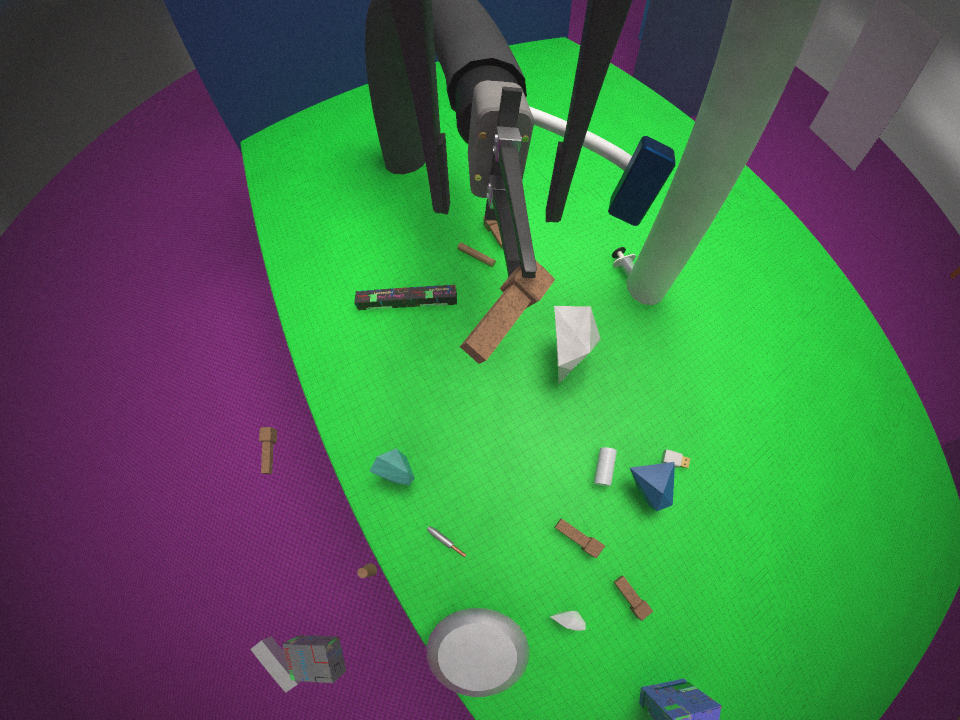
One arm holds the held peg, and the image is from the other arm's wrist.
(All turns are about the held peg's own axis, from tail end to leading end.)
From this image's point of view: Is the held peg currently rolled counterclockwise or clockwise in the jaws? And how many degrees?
Clockwise, 24°
